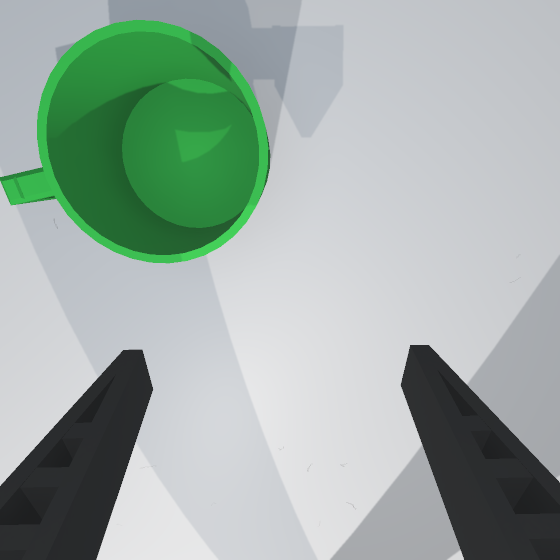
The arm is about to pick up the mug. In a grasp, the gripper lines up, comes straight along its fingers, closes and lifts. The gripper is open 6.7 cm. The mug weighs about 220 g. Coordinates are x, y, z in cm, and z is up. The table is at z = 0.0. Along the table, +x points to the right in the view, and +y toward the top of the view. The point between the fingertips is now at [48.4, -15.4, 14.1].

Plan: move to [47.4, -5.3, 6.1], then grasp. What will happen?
A finger hits the mug on the way in.

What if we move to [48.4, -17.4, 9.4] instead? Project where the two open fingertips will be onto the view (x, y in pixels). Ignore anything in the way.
[192, 351] and [360, 348]

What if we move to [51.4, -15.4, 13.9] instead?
[261, 363] and [510, 359]
